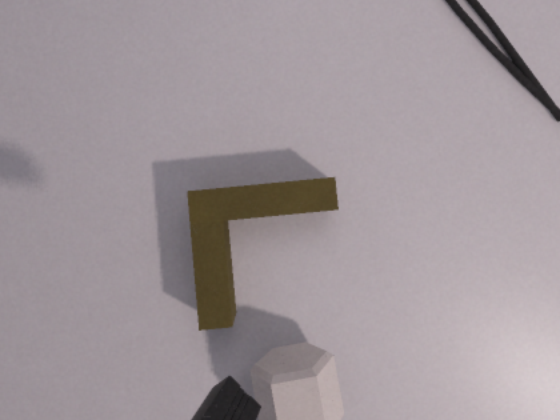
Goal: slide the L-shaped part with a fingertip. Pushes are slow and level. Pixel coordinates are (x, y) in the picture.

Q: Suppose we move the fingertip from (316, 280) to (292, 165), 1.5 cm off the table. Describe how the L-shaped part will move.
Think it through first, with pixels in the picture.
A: In the picture, it goes mostly up.
The center of mass is at (243, 228).
The push's line passes right of the center of mass.
Pushing up, right of the center of mass, turns it counterclockwise.
Answer: It slides, and turns counterclockwise by about 35° (seen from above).
